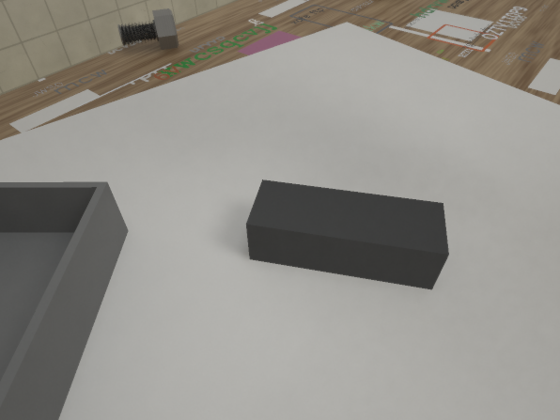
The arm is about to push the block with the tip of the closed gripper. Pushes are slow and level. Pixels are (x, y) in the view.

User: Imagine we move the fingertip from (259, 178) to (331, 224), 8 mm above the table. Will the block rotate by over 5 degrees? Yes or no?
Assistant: Yes
